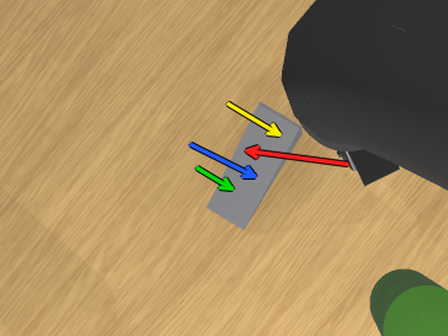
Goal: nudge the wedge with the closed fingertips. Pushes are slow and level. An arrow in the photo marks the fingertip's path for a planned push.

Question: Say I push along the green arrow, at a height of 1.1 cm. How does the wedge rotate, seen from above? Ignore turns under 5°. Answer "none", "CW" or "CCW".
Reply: CCW
